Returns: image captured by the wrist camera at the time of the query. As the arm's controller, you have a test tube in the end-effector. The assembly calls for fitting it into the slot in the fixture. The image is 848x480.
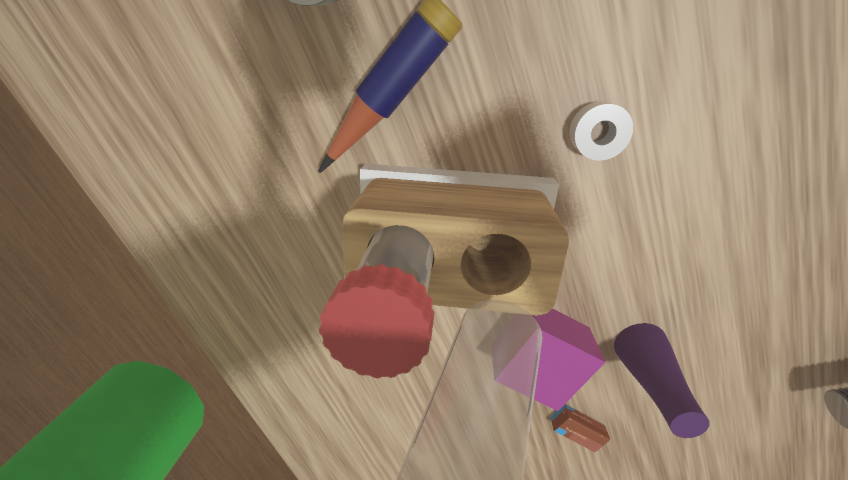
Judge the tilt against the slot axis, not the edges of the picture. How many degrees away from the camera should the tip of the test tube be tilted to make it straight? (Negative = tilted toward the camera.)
2°
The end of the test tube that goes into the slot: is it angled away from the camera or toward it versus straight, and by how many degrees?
Toward the camera, 2°
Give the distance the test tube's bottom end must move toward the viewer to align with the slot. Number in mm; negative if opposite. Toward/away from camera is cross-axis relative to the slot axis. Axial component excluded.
6.6
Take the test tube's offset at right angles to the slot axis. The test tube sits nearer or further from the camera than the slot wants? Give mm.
Further, 6.6 mm.
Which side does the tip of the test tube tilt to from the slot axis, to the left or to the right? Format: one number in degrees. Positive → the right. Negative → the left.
15
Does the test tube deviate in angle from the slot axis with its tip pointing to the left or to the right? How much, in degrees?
15° right
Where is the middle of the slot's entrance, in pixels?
[495, 265]
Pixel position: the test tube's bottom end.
[500, 330]
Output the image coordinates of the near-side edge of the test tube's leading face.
[496, 301]
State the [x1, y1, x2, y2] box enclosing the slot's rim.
[460, 233, 531, 295]
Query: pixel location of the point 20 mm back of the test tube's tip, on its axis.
[488, 375]
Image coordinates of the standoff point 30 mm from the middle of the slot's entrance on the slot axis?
[501, 308]
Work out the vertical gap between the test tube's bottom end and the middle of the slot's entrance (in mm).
32.6
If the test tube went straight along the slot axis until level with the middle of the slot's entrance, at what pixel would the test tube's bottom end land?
[494, 280]
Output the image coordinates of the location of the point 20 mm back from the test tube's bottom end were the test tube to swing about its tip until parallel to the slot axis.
[506, 374]
